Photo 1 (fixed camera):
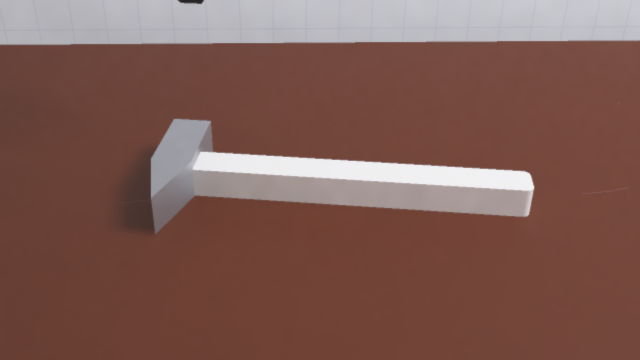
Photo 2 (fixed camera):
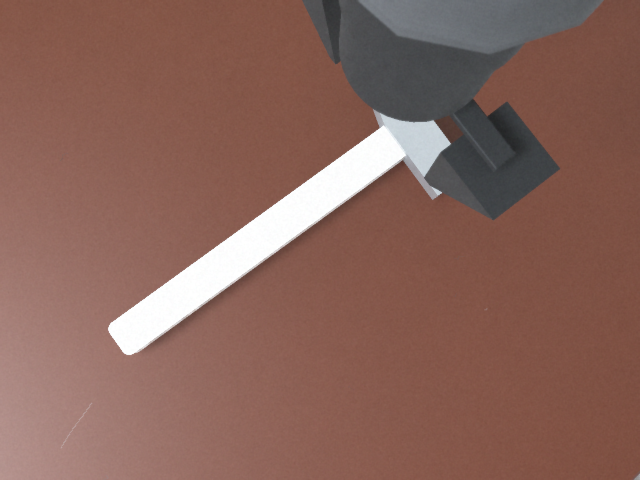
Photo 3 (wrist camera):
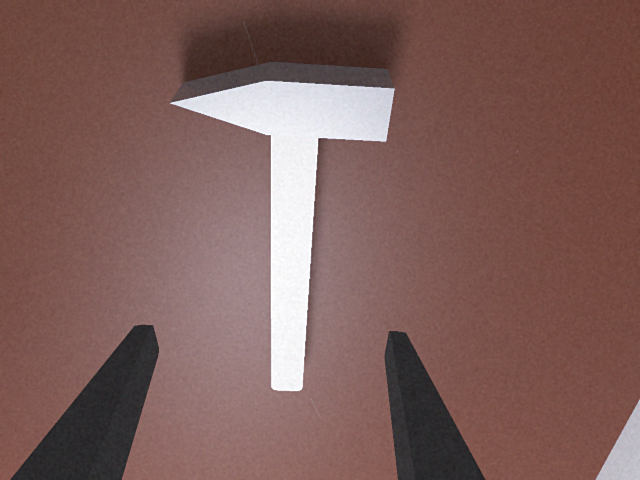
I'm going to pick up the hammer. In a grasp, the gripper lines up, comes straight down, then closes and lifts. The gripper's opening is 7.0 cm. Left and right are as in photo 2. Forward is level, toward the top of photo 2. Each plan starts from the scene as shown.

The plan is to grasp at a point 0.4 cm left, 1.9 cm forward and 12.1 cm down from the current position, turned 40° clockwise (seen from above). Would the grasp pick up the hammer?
No.

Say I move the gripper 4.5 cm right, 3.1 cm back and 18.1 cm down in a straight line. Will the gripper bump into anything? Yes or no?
Yes

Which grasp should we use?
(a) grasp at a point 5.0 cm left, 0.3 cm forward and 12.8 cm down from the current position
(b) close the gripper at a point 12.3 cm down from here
(b)
